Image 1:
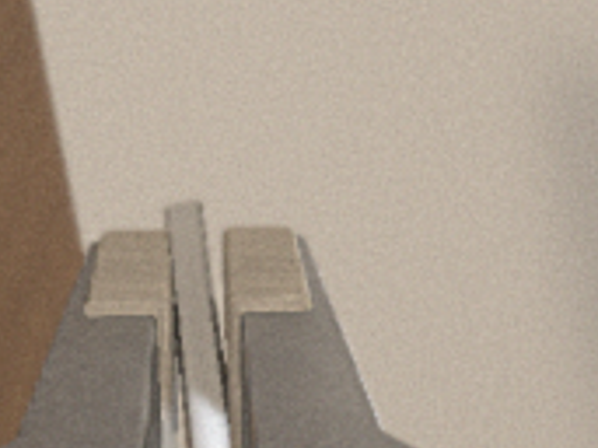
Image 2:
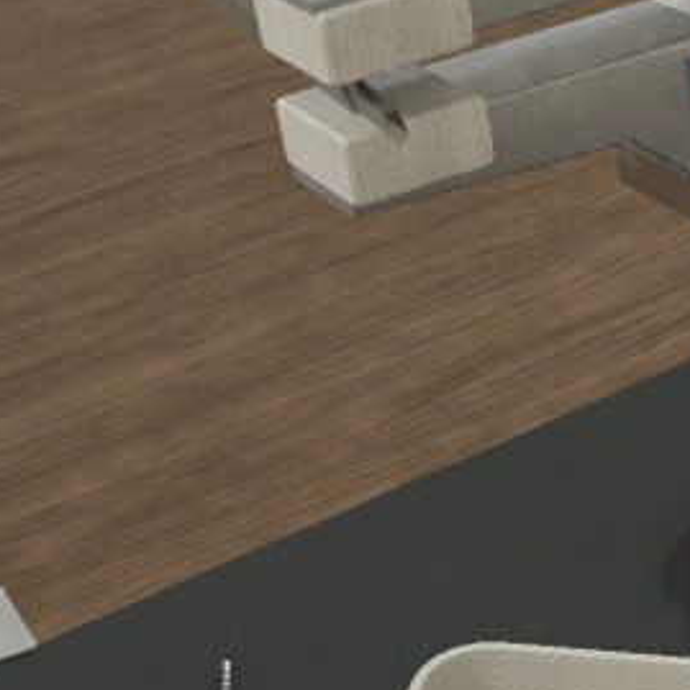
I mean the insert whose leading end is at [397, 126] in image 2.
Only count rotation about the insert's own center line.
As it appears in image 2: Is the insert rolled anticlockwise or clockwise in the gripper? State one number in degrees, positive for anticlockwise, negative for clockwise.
17
